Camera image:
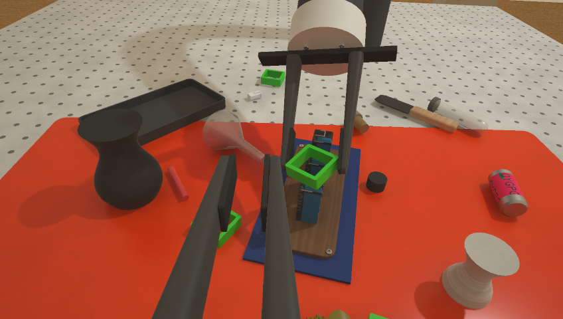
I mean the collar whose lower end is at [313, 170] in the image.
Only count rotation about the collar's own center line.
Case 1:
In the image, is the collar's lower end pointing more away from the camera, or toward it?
Away
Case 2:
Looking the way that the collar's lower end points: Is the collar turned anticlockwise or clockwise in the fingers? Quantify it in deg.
Clockwise, 29°
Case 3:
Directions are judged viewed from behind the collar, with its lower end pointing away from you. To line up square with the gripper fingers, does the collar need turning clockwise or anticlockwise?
Anticlockwise
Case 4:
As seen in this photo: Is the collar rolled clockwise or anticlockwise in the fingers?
Clockwise
